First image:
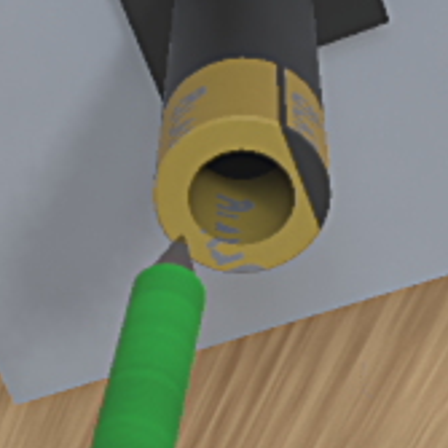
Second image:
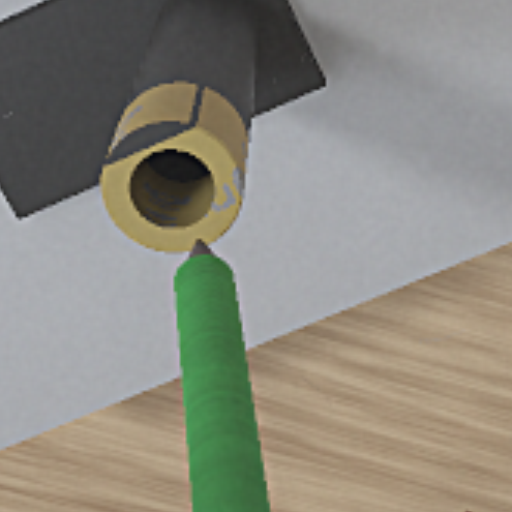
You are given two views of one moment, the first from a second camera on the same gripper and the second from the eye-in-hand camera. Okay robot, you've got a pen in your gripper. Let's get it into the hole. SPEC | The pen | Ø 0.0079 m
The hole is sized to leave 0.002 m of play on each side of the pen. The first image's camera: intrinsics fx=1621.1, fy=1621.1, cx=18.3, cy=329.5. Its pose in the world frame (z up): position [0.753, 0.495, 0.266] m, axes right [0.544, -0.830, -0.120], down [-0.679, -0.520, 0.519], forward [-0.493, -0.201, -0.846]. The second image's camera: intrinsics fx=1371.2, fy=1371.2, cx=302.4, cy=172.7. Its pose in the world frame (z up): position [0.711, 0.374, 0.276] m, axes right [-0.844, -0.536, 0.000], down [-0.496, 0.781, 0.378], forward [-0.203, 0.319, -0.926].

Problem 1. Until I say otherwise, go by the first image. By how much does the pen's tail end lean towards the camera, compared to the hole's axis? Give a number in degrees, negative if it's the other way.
-7
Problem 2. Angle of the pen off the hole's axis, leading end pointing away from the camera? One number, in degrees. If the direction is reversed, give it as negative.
-7
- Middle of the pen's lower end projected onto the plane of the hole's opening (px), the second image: [201, 230]
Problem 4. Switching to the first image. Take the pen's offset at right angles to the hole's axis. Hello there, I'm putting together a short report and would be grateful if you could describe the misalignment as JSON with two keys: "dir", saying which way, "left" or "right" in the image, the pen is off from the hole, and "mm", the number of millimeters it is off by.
{"dir": "left", "mm": 6.4}
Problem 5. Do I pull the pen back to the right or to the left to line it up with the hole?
right
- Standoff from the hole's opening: 3.3 mm
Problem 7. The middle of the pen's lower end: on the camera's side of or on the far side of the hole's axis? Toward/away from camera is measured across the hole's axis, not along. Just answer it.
Far side
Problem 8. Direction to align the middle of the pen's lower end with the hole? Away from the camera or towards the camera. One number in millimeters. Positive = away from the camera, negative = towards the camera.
-3.5
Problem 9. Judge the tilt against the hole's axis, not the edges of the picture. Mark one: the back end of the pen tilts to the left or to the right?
left
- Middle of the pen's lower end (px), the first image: [181, 237]
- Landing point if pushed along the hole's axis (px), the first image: [182, 224]
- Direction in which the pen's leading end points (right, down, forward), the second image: [-0.13, -0.46, 0.88]
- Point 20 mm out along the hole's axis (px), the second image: [157, 252]
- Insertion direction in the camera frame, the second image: [0.00, -0.38, 0.93]
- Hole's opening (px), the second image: [172, 189]
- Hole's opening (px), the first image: [241, 198]
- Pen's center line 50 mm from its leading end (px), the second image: [227, 480]
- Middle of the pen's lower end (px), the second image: [199, 240]
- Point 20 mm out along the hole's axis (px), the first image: [240, 287]
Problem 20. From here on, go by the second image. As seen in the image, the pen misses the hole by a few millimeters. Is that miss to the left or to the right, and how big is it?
To the right, 5.0 mm
